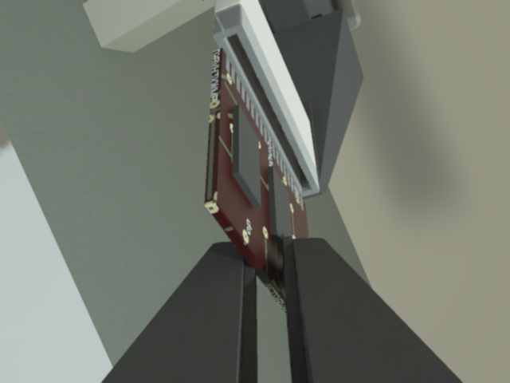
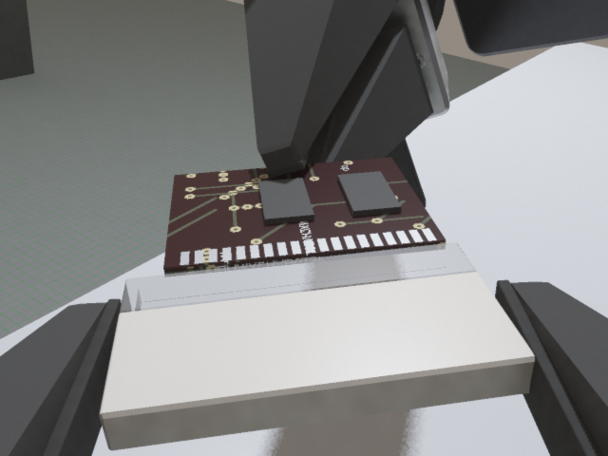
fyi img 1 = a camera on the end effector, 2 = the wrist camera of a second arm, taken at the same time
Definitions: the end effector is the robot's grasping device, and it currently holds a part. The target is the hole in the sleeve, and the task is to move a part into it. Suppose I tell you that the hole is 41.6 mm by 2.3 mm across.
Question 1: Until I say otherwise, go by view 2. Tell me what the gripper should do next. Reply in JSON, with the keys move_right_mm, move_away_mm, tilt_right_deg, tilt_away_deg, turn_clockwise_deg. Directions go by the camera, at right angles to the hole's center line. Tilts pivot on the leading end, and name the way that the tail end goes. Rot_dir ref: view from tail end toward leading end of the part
{"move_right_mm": -2.1, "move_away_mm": -1.4, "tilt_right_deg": 0, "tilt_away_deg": 0, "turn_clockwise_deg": 1}
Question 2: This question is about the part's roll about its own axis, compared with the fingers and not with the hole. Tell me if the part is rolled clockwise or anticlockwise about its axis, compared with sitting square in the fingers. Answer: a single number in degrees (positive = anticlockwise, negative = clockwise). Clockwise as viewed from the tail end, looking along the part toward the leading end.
20
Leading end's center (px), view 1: (266, 137)
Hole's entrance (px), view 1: (274, 124)
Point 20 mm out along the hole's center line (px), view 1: (280, 202)
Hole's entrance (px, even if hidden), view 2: (297, 276)
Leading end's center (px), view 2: (308, 259)
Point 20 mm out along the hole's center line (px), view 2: (281, 208)
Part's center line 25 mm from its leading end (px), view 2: (289, 186)
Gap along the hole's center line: 6 mm
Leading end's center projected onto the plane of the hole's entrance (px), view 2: (314, 280)
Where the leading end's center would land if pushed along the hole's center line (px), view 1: (264, 118)
